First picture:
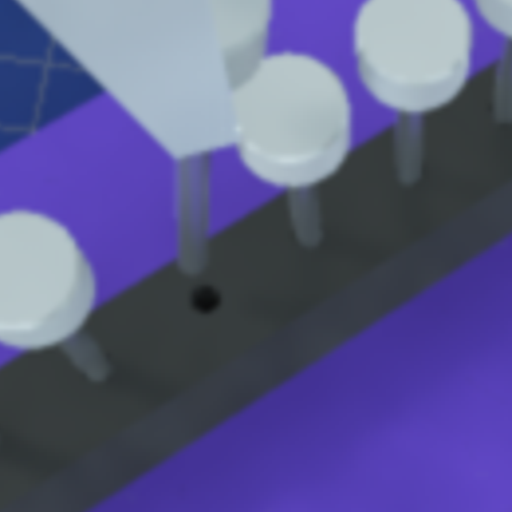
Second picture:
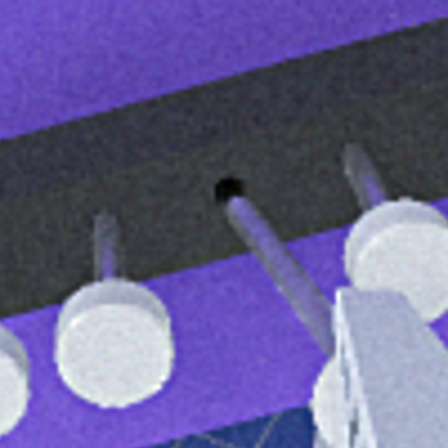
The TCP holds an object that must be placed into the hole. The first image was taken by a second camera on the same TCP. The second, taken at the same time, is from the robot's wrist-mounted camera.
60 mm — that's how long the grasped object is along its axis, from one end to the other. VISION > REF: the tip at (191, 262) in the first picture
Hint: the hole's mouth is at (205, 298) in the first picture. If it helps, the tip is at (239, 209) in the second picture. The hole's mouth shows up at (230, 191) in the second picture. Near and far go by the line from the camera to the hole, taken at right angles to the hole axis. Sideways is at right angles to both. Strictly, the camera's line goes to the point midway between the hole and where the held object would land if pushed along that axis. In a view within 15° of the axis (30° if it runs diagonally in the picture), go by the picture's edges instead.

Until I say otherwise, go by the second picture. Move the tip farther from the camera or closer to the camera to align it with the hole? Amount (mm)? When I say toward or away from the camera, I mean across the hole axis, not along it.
farther, 1.6 mm

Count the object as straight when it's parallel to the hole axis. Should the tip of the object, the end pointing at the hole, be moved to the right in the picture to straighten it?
Yes

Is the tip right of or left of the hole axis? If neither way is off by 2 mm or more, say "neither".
neither
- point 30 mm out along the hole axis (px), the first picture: (169, 217)
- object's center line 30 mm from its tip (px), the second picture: (307, 301)
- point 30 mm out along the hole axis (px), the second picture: (254, 283)
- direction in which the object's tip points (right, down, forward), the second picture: [-0.19, -0.36, 0.91]
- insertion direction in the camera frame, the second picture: [-0.02, -0.38, 0.92]
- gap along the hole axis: 10.3 mm
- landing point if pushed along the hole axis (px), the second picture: (231, 180)
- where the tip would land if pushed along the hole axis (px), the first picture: (202, 287)
